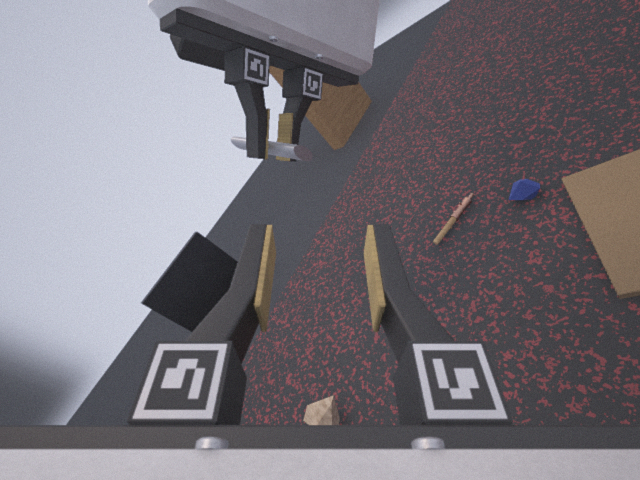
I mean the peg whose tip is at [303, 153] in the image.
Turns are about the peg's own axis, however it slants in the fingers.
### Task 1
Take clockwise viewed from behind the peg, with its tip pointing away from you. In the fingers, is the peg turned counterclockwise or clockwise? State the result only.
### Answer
Counterclockwise
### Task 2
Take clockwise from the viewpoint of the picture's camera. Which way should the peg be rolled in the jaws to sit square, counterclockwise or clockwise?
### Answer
Counterclockwise
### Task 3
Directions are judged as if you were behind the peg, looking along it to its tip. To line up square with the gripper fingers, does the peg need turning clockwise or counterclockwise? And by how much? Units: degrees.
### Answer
Clockwise, 16°
